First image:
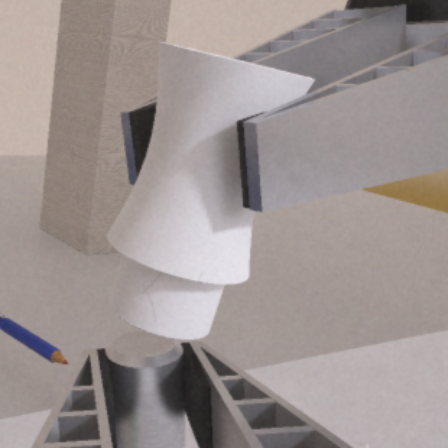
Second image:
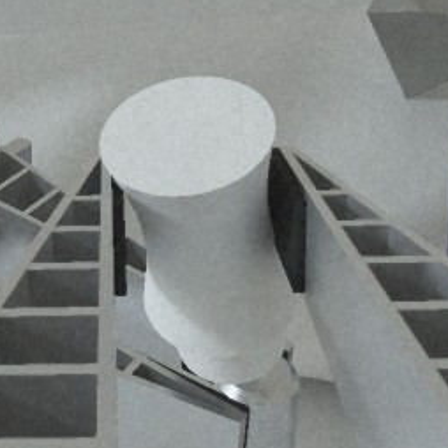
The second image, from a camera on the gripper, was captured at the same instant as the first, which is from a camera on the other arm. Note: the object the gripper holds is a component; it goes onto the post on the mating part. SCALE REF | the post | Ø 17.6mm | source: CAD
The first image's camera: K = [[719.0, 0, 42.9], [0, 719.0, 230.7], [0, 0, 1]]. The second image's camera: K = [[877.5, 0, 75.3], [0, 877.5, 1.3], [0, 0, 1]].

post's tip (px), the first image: [143, 343]
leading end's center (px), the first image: [158, 315]
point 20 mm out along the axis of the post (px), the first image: [139, 261]
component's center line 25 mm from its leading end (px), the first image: [190, 209]
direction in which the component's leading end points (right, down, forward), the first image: [-0.22, 0.93, 0.29]
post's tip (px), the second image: [256, 369]
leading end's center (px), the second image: [230, 336]
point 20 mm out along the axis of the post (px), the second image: [258, 288]
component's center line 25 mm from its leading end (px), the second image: [212, 254]
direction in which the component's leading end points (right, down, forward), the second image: [0.23, 0.83, 0.51]
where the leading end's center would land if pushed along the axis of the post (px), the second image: [230, 370]
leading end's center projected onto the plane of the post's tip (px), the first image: [160, 350]
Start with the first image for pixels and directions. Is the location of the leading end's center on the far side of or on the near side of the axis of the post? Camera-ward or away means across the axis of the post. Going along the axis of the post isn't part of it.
near side
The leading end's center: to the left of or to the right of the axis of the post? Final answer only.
right
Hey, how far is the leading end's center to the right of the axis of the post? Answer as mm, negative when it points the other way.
3.6
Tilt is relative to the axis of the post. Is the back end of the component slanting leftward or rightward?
It slants rightward.
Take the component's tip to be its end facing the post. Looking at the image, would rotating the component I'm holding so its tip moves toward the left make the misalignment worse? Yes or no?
Yes
